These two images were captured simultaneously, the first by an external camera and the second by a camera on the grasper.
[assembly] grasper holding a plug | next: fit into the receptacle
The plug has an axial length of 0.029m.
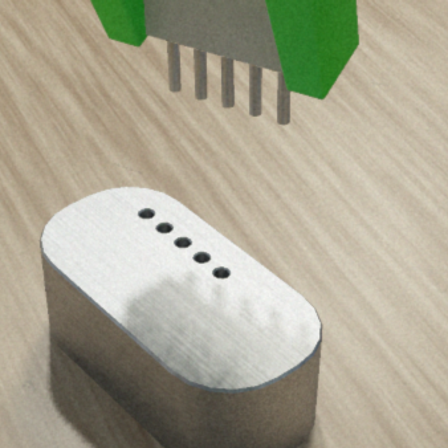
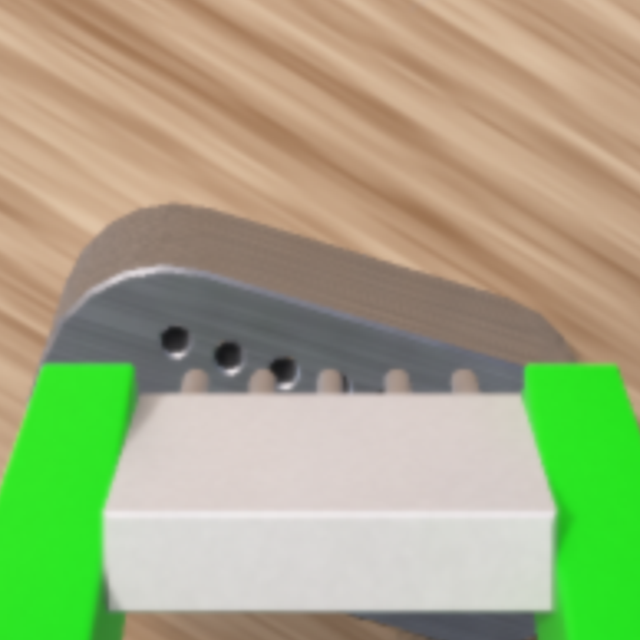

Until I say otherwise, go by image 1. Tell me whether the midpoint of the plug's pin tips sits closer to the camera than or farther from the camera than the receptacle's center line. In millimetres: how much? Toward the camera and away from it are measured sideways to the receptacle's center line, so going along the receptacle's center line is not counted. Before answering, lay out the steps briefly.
Image 1: leading end at [228, 105], receptacle at [183, 242]
Image 2: leading end at [330, 382], receptacle at [282, 372]
Let g be the gap along the axis, d the offset away from image 1's camera, and s the offset to the right in image 1
s ≈ 7.5 mm
In image 1 it looks 21.7 mm out along the axis: 0.77 g + 0.64 d - 0.01 s = 21.7
In image 2 it looks 0.9 mm out along the axis: 0.38 g - 0.8 d - 0.47 s = 0.9
Solving: g = 23.6 mm, d = 5.7 mm
So: 5.7 mm farther
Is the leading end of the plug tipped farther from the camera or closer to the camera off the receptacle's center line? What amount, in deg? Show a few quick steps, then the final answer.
If it were straight, the plug would be seen about 57° from end-on
It's seen about 60° from end-on
Its rear end leans 60 - 57 = 3° farther from the camera, so its leading end points closer to the camera
So: 3° closer
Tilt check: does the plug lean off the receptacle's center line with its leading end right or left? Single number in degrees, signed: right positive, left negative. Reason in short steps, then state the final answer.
Leading end at [228, 105]
10 mm back along its center line: [227, 48]
If it were straight, that would be at [228, 50]
The difference has a component of 1.4 px left
At about 6.49 px/mm, that's 1.4 / 6.49 = 0.2 mm
Its rear end leans asin(0.2 / 10) = 1° that way, so its leading end points right
So: 1
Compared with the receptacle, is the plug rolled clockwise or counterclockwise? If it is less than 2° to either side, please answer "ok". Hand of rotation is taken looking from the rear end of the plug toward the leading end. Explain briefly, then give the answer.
Across its leading end, its midline runs from [170, 87] to [288, 123]
Matched to the receptacle, that would run from [184, 79] to [274, 132]
So it's rolled about 18° counterclockwise
So: Counterclockwise
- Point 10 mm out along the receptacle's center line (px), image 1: [182, 195]
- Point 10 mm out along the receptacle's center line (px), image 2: [284, 419]
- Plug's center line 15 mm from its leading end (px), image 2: [330, 464]
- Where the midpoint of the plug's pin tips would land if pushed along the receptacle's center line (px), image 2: [317, 277]
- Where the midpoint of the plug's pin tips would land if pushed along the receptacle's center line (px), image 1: [226, 221]
